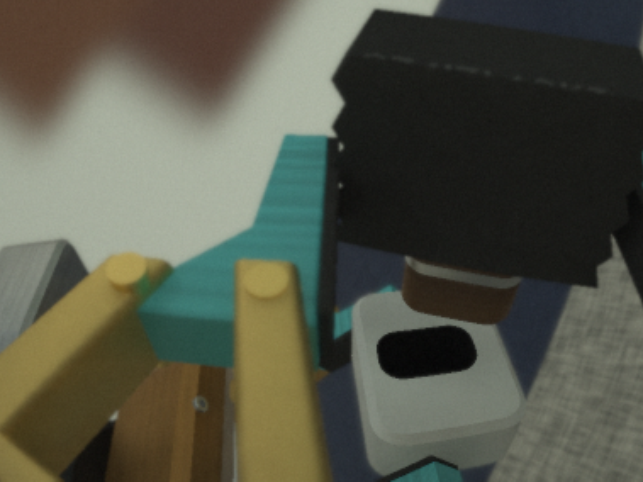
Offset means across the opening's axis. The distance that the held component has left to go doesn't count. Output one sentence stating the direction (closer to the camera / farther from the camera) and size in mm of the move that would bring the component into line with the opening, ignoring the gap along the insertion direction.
Move it 9.0 mm farther from the camera.
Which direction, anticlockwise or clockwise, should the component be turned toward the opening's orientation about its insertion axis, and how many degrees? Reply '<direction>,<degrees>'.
anticlockwise,23
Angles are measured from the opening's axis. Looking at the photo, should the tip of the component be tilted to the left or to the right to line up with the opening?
To the right.
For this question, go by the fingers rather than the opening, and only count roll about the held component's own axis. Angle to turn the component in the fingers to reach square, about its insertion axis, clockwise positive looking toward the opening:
-16°
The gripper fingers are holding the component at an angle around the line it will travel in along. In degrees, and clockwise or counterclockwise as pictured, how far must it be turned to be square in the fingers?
16 degrees, counterclockwise
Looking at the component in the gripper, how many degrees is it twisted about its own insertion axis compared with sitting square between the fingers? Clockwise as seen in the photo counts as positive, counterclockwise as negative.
16°
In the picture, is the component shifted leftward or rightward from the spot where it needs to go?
It's shifted rightward.
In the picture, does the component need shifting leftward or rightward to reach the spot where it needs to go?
It needs shifting leftward.
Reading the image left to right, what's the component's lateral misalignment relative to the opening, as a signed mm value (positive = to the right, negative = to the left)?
+3.9 mm
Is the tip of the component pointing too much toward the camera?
No
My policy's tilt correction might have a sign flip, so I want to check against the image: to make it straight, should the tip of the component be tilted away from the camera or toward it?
The tip should be tilted toward the camera.
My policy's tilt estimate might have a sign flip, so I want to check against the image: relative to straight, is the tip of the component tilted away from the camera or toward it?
The tip is tilted away from the camera.
